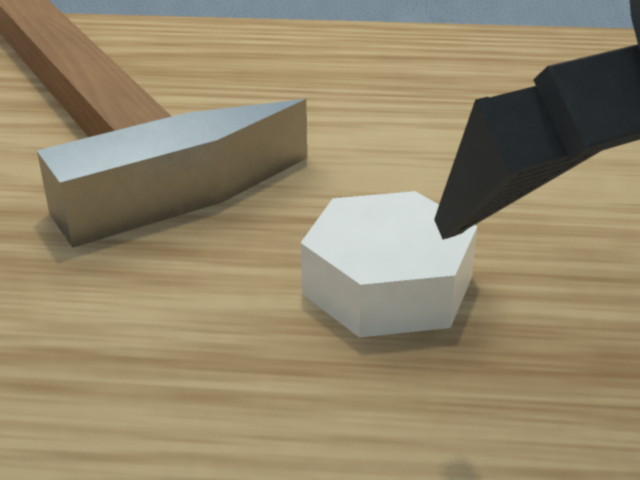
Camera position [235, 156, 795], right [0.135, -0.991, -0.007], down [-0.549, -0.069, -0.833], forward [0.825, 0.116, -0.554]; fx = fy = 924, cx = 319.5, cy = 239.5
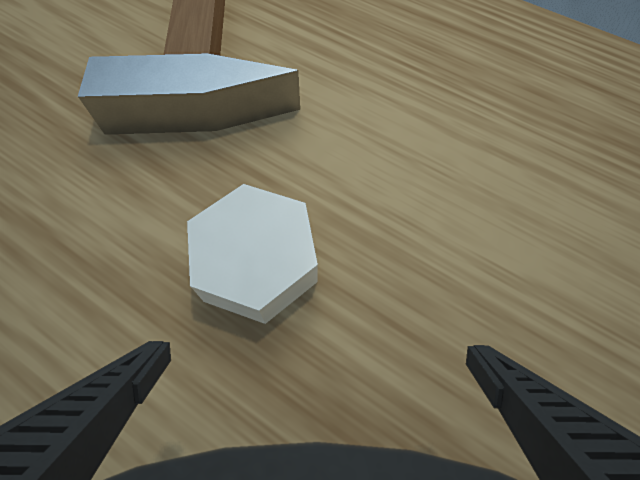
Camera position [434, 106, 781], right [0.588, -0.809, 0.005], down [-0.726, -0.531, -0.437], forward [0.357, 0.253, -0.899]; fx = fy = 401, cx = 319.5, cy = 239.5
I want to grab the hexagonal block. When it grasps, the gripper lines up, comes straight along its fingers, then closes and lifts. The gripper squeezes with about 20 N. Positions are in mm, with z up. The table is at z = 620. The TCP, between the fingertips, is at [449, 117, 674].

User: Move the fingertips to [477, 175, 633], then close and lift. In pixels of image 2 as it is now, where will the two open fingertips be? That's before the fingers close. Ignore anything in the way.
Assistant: [151, 231] and [338, 234]

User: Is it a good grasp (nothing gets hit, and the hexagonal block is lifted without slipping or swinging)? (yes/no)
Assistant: yes

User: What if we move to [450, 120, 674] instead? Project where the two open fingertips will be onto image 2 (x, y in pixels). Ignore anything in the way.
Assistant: [165, 343] and [458, 347]

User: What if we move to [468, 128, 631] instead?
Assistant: [223, 313] and [425, 316]

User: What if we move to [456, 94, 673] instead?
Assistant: [257, 386] and [561, 390]

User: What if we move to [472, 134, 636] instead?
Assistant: [216, 294] and [421, 296]

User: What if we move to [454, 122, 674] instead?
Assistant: [169, 326] and [456, 329]

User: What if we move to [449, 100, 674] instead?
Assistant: [221, 393] and [530, 397]
